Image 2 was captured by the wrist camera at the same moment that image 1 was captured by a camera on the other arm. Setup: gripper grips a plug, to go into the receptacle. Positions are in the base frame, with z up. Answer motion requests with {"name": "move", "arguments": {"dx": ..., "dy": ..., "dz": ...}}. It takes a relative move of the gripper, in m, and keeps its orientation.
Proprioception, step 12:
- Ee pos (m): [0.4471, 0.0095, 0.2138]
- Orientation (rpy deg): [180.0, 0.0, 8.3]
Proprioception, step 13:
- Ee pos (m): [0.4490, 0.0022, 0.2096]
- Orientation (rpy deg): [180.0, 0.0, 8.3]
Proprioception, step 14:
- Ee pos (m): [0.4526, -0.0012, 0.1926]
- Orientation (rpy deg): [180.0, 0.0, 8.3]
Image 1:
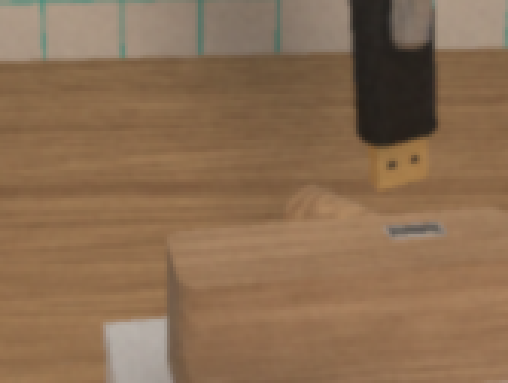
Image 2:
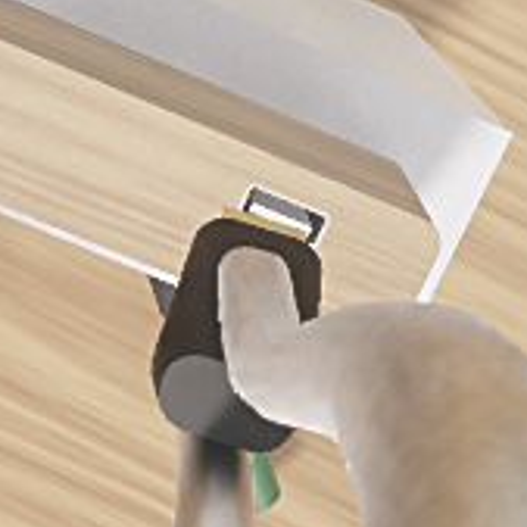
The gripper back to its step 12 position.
{"name": "move", "arguments": {"dx": -0.0055, "dy": 0.0107, "dz": 0.0212}}

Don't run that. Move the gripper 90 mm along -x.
{"name": "move", "arguments": {"dx": -0.0900, "dy": 0.0000, "dz": 0.0000}}
